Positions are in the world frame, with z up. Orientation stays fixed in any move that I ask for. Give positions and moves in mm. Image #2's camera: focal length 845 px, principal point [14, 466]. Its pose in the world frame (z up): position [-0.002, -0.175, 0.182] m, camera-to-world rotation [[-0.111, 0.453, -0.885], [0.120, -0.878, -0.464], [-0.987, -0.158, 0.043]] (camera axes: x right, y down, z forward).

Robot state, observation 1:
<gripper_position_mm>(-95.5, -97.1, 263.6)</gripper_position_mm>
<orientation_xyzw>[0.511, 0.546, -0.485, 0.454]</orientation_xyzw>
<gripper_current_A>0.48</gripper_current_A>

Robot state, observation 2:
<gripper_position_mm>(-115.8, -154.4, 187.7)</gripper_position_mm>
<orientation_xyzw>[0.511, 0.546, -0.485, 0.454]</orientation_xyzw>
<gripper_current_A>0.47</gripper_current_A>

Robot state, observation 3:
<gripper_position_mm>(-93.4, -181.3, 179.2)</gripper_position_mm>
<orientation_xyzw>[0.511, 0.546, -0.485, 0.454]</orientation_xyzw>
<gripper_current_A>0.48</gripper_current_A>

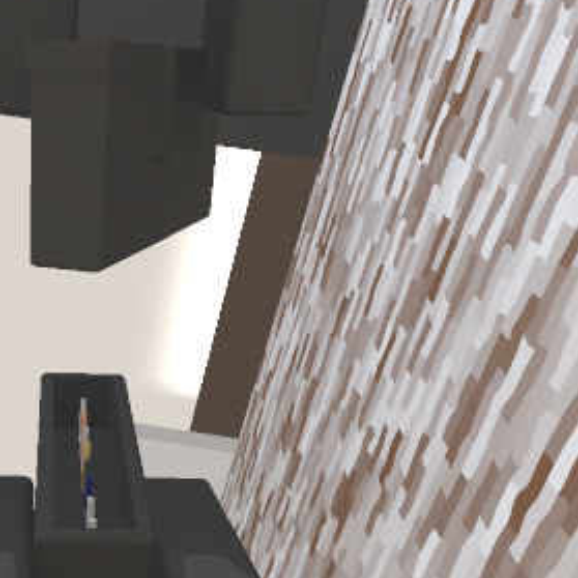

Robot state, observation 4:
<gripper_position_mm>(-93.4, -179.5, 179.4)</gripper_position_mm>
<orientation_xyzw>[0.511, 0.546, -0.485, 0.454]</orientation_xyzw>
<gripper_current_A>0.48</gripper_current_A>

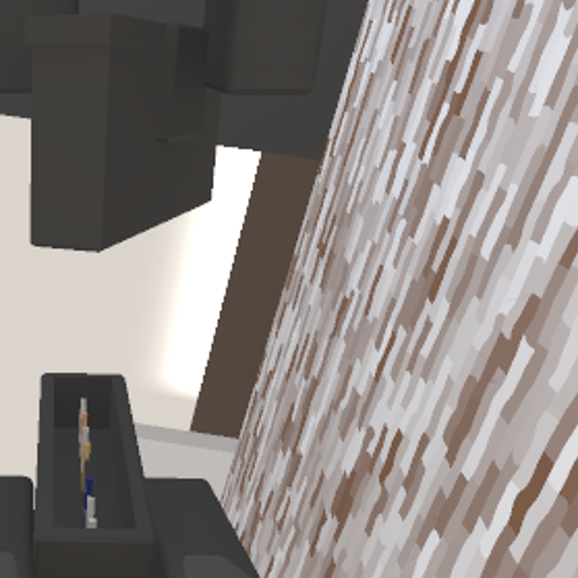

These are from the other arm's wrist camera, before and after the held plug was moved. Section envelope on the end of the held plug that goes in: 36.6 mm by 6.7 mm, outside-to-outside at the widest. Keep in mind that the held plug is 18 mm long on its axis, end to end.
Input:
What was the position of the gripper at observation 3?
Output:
(-93.4, -181.3, 179.2)
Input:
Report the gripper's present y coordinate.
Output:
-179.5
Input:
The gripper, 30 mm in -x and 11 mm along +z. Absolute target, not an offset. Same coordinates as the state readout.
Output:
(-123.4, -179.5, 190.4)
